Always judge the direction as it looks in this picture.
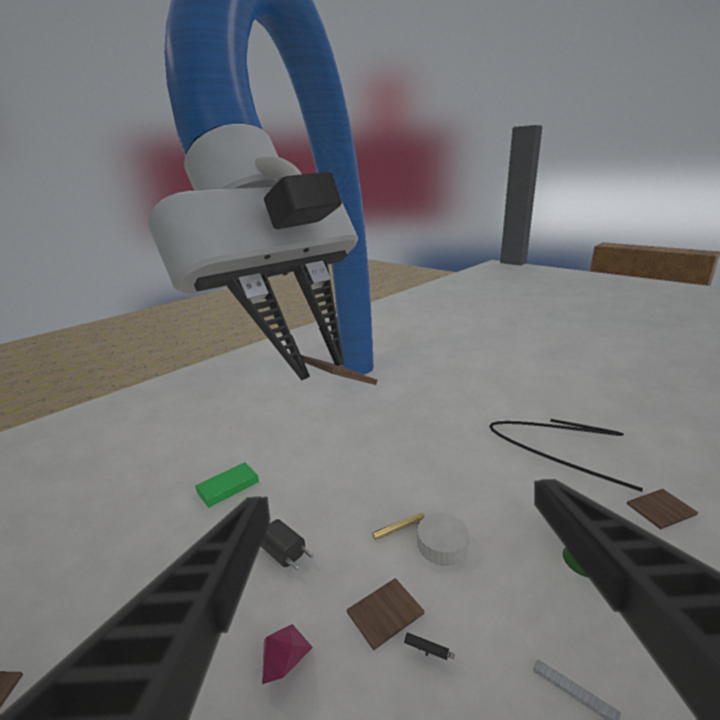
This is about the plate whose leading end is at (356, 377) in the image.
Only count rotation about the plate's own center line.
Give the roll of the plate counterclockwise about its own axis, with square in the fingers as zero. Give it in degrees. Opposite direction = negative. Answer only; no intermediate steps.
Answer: -29.8

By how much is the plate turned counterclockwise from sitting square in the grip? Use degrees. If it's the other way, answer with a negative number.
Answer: -29.8

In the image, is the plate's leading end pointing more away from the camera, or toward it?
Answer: Toward
